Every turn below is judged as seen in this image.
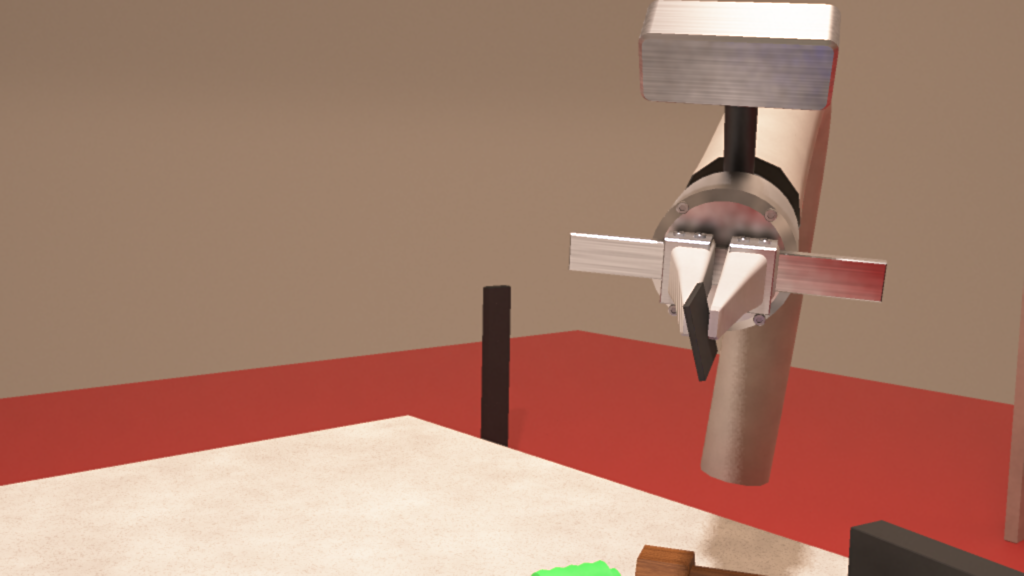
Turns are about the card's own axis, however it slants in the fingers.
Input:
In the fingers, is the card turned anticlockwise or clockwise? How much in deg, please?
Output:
anticlockwise, 17 degrees
